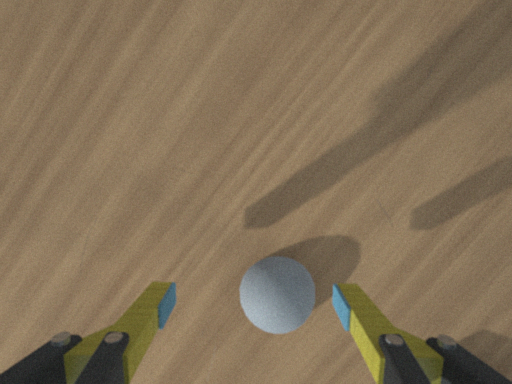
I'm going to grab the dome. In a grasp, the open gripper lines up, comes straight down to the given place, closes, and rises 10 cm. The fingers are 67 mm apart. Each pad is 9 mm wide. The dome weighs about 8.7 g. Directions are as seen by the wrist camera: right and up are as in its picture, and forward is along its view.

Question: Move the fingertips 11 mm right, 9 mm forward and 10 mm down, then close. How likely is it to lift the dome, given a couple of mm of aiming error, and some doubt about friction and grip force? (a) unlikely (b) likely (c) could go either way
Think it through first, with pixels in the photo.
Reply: Open fingertips: [206, 307] and [352, 308]
Their height above the table: 15 mm
Way in: clear.
The fingers overlap it by 5 mm from their tips.
They meet a corner or a slope.
That's too steep for friction to hold.
Answer: a
